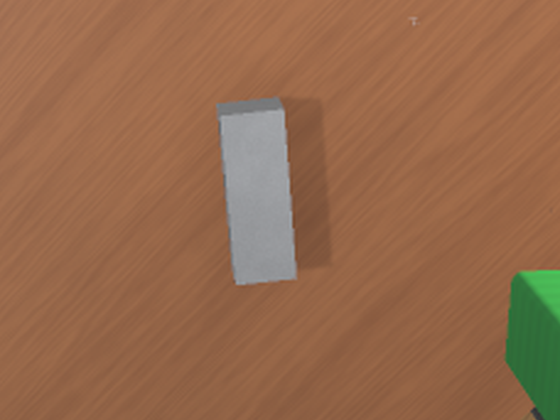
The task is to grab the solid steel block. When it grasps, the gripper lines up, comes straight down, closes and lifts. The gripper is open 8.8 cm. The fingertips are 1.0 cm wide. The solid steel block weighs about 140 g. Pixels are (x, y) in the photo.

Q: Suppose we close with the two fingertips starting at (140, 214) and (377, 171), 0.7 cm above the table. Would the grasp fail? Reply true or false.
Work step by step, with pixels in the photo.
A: Way in: clear.
The fingers overlap it by 0.5 cm from their tips.
Width at the pads: 2.2 cm
Once gripped, the pads press on it head-on.
Weight: about 140 g
Center of mass: (256, 191), 0.0 cm horizontally from the middle of where it's gripped
The pads can hold that.
Answer: false
